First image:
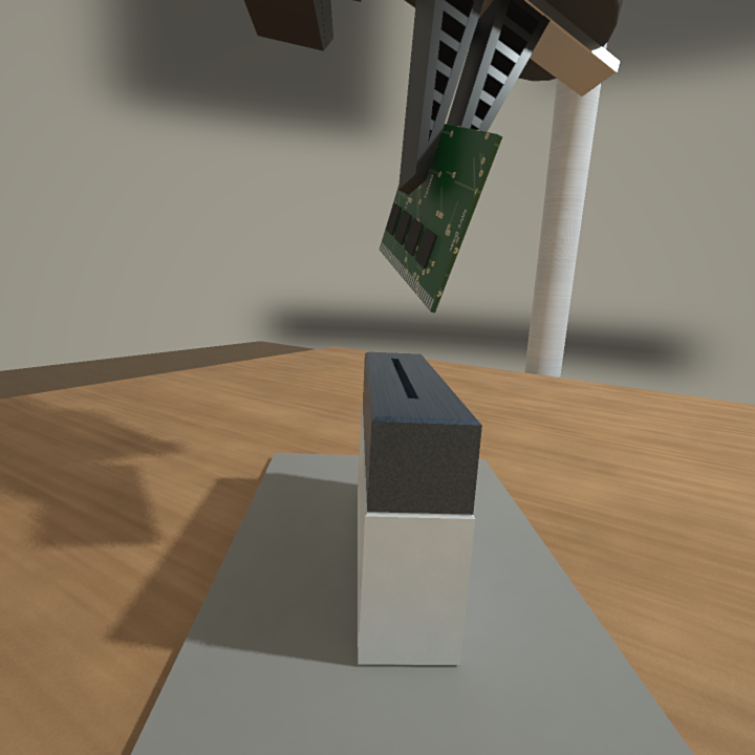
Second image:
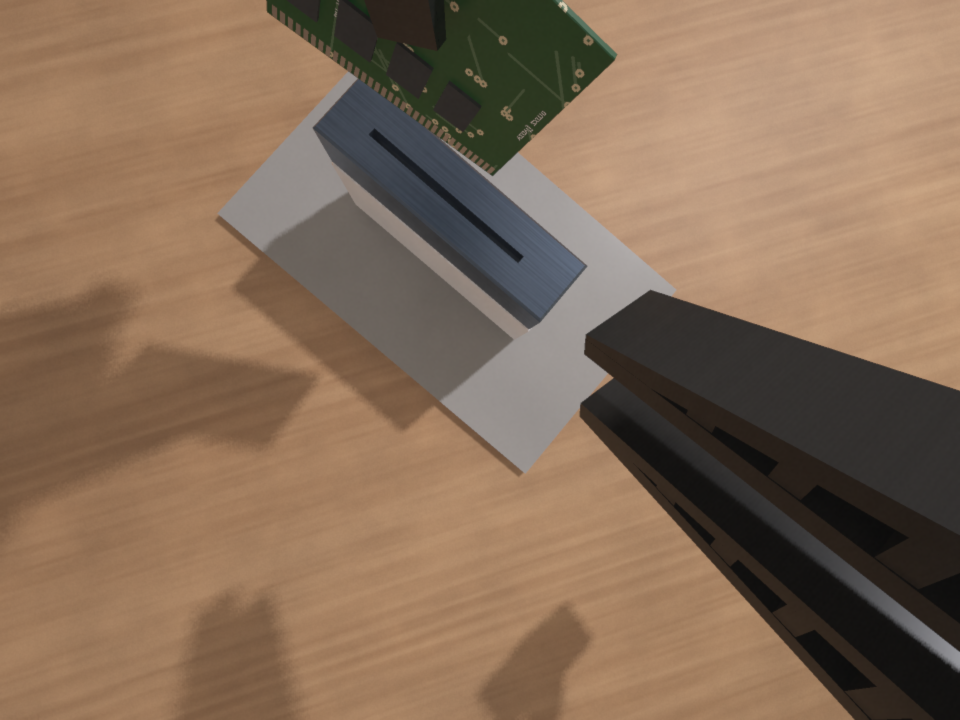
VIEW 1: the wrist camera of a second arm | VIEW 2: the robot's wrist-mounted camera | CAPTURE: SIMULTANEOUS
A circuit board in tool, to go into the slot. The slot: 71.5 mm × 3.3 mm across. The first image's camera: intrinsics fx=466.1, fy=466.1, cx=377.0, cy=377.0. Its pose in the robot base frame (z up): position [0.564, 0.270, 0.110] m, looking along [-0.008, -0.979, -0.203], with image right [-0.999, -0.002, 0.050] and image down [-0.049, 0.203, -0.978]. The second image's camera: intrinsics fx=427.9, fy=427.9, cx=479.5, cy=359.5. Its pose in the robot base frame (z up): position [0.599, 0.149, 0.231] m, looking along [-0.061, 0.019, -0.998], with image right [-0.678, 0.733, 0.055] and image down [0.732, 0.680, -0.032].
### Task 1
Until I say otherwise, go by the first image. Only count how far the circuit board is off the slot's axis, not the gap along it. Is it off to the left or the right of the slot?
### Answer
left
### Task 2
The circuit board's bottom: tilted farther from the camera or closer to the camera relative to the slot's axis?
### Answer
Farther
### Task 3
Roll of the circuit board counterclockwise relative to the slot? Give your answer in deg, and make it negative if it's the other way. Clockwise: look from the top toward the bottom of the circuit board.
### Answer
15
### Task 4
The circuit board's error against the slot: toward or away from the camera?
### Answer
Away
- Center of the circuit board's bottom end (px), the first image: (402, 276)
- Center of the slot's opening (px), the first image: (402, 374)
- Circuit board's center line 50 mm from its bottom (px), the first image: (448, 139)
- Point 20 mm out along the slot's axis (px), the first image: (405, 319)
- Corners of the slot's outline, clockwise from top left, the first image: (390, 358), (398, 358), (419, 398), (407, 398)
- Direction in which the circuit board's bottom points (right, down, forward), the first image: [-0.29, 0.84, 0.45]
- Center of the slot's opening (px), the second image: (446, 196)
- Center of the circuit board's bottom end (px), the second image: (392, 101)
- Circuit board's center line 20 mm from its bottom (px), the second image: (411, 52)
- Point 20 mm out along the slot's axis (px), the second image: (445, 169)
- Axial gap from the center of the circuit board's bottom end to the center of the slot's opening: 35 mm
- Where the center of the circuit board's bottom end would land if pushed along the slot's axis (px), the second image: (407, 162)
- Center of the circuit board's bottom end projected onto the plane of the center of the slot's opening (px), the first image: (397, 365)
